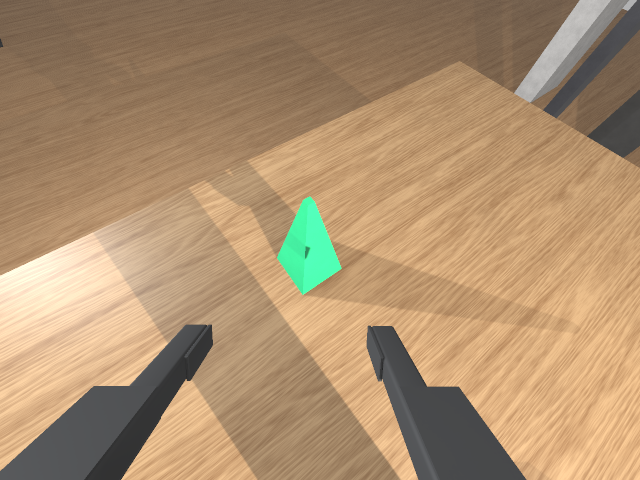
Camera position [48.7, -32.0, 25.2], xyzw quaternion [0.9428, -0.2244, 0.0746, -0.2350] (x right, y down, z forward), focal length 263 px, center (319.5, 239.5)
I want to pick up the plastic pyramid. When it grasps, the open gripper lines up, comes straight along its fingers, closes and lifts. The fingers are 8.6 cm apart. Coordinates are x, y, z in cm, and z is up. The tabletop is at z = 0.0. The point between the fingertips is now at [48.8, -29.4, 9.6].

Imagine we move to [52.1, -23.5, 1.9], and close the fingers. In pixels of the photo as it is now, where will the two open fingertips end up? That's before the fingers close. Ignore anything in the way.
[256, 271] and [347, 272]

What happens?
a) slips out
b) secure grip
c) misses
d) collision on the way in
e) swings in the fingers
a

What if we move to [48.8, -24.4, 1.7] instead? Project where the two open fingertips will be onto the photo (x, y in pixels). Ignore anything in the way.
[225, 297] and [321, 298]

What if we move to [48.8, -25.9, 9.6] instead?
[195, 280] and [336, 282]

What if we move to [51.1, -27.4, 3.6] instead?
[257, 309] and [363, 310]

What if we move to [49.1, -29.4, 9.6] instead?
[218, 331] and [371, 332]
